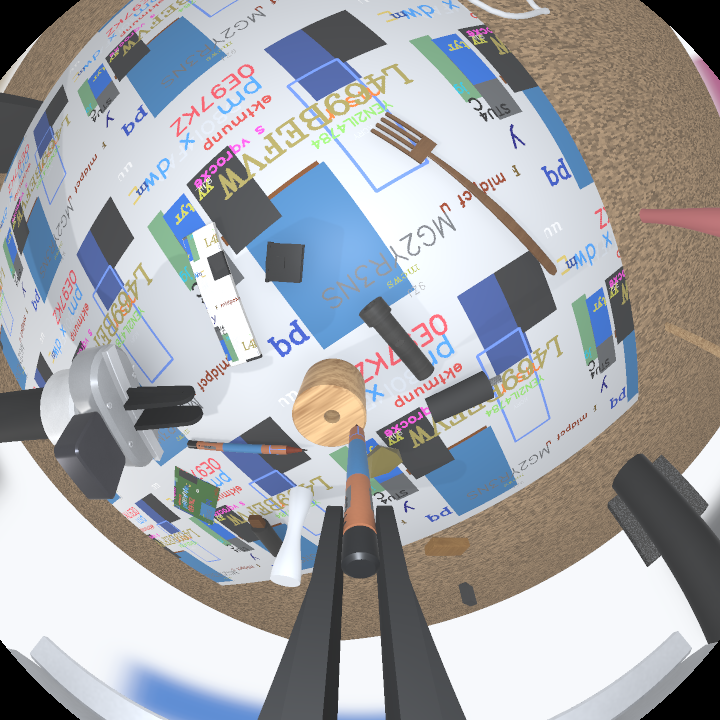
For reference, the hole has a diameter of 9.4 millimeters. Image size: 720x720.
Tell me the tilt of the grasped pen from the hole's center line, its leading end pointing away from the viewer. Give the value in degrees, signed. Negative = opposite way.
21
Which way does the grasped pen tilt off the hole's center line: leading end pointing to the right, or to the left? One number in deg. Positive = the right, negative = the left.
1
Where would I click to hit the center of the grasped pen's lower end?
x=356, y=424
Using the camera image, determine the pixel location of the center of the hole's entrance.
x=332, y=417
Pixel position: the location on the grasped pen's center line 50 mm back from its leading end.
x=357, y=455
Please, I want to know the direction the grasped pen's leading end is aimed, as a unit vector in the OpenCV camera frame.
[-0.02, -0.03, 1.00]
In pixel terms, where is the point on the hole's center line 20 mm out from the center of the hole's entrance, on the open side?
x=329, y=437
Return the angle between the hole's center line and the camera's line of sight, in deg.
34 degrees
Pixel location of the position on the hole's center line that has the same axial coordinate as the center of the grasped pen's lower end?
x=331, y=422
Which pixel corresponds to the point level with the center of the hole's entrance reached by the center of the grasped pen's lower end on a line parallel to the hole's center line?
x=356, y=419
